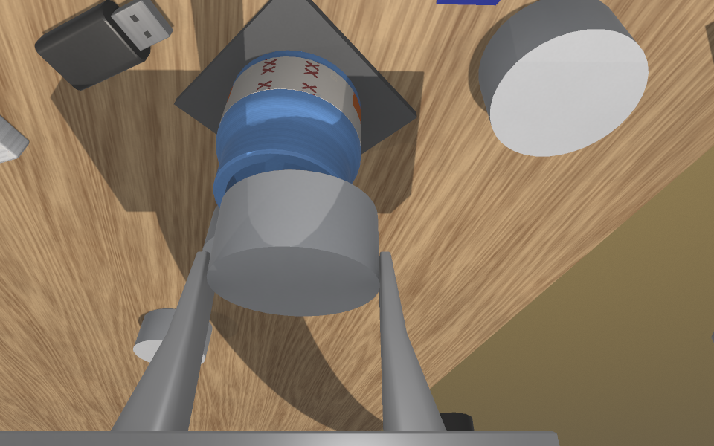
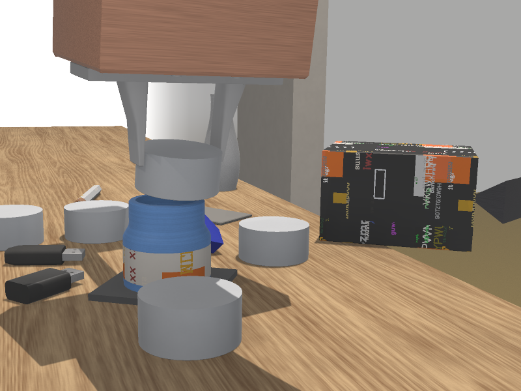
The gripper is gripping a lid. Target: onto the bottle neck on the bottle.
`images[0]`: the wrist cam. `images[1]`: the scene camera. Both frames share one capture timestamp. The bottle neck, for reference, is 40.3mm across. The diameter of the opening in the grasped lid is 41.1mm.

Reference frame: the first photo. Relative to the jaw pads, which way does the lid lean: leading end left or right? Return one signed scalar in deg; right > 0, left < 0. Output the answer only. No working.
0
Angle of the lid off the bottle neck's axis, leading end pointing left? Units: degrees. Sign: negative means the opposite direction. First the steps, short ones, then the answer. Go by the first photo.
Leading end at (300, 217)
20 mm back along its center line: (295, 280)
If it were straight, that would be at (293, 275)
The difference has a component of 2.9 px right
At about 3.81 px/mm, that's 2.9 / 3.81 = 0.8 mm
Its rear end leans asin(0.8 / 20) = 2° that way, so its leading end points left
Final answer: 2
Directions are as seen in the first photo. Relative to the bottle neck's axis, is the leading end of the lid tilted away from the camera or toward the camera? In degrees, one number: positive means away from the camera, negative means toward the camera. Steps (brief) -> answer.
Leading end at (300, 217)
20 mm back along its center line: (295, 280)
If it were straight, that would be at (293, 275)
The difference has a component of 5.4 px away from the camera
At about 2.02 px/mm, that's 5.4 / 2.02 = 2.7 mm
Its rear end leans asin(2.7 / 20) = 8° that way, so its leading end points toward the camera
Final answer: -8
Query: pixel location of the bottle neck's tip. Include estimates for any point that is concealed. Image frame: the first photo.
(281, 202)
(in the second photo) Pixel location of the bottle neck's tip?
(166, 199)
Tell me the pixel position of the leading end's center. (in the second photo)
(177, 188)
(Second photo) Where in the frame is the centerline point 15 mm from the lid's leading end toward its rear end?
(179, 161)
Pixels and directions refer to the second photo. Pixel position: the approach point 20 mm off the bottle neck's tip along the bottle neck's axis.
(166, 162)
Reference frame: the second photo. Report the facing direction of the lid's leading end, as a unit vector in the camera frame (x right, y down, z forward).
[-0.11, 0.95, 0.28]
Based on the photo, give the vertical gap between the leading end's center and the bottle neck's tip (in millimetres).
5.5 mm
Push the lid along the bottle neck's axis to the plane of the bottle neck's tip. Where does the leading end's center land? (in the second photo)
(177, 198)
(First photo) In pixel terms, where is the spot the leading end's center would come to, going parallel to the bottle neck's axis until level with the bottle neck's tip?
(302, 203)
